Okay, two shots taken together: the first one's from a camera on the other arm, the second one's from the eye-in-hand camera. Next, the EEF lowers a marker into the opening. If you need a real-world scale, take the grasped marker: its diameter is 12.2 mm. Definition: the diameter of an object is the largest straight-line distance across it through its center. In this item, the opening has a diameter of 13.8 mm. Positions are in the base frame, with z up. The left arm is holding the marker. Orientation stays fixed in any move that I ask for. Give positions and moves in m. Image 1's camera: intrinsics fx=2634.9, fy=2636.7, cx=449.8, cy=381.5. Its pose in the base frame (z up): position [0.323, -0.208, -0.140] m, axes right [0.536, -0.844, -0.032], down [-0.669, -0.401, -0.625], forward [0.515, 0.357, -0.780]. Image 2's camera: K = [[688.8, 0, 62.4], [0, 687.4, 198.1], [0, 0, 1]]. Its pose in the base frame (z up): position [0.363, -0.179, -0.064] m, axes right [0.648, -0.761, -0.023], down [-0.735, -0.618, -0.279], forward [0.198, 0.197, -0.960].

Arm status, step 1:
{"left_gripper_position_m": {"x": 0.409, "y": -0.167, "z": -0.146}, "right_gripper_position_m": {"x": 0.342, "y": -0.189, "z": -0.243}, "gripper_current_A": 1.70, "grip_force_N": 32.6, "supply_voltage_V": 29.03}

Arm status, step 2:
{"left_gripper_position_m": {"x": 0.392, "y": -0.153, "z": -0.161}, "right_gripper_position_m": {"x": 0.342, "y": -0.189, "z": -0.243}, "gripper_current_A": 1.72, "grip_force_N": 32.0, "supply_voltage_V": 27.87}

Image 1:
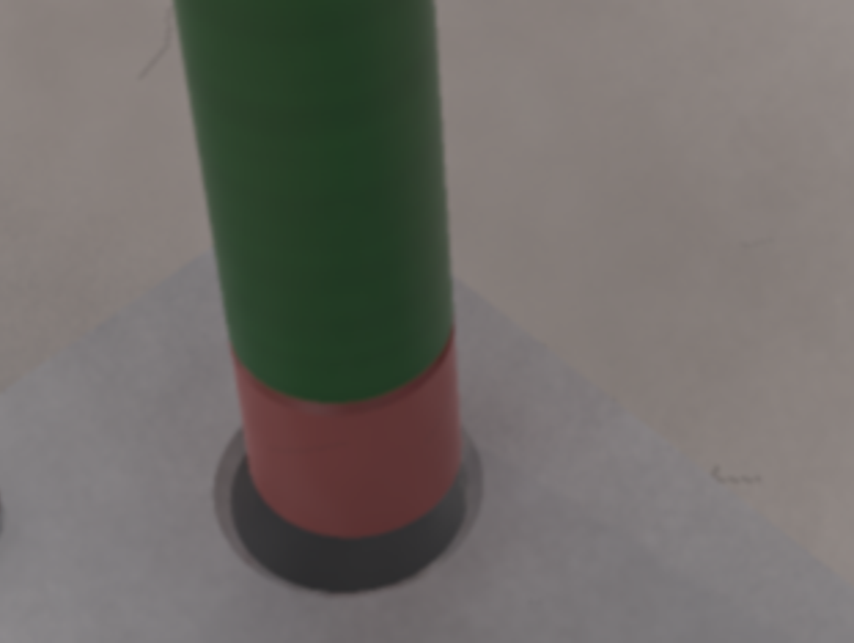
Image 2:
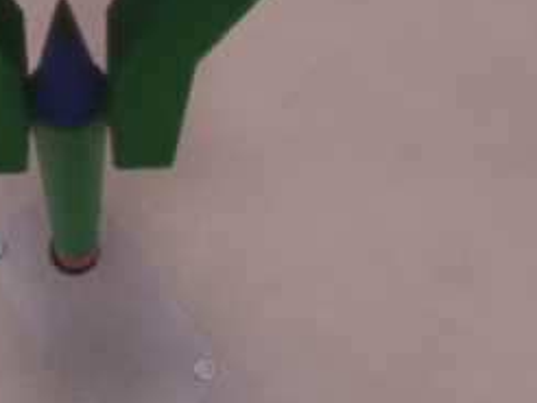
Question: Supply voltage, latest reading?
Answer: 27.87 V
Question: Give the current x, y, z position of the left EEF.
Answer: {"x": 0.392, "y": -0.153, "z": -0.161}
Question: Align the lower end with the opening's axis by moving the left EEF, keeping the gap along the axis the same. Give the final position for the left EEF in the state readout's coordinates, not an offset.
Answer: {"x": 0.391, "y": -0.153, "z": -0.161}
